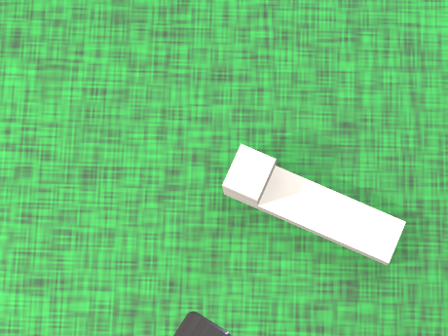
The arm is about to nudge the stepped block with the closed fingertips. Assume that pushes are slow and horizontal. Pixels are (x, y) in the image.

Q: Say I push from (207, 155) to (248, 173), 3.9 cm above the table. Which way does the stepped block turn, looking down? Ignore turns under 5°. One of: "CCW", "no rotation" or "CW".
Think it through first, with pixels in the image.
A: In the image, it goes mostly right.
The center of mass is at (297, 199). Projected to the push's height, it's at (298, 194).
The push's line passes through the center of mass.
Pushing right, through the center of mass, slides it with almost no turn.
Answer: no rotation
